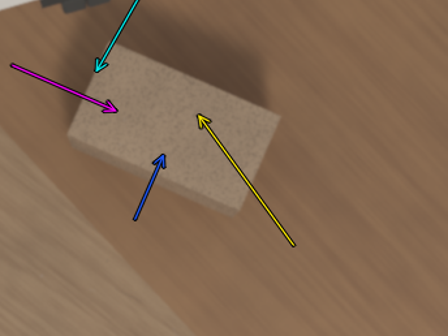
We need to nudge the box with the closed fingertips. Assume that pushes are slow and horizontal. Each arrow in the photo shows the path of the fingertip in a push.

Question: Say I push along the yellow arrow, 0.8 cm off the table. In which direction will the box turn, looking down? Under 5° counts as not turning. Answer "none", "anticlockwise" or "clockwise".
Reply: anticlockwise
